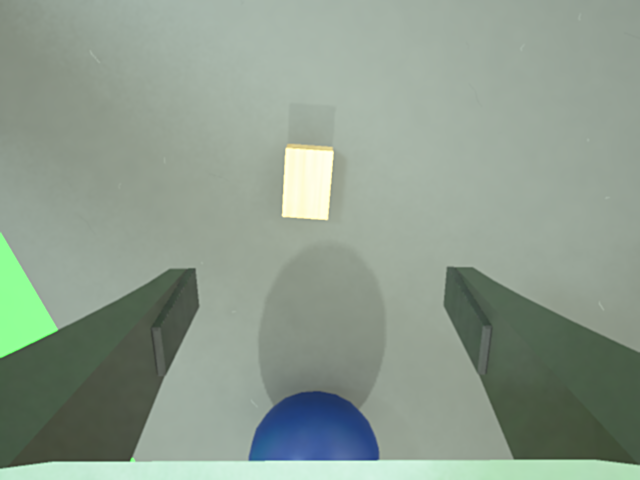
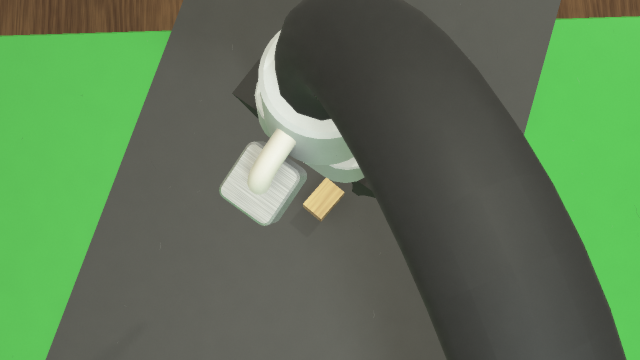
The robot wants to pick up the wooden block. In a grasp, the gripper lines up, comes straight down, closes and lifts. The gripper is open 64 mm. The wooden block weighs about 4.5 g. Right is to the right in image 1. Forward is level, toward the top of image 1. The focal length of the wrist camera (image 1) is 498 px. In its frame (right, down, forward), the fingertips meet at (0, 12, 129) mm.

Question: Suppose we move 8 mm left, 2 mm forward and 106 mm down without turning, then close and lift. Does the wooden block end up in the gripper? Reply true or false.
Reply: true

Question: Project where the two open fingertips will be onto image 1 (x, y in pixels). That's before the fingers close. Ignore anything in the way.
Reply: (234, 182) and (373, 181)

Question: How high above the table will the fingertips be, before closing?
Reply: 4 mm

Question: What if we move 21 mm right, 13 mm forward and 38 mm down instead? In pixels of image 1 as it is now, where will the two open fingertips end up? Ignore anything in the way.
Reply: (288, 201) and (486, 199)

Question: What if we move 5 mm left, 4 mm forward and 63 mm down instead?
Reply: (223, 205) and (394, 204)
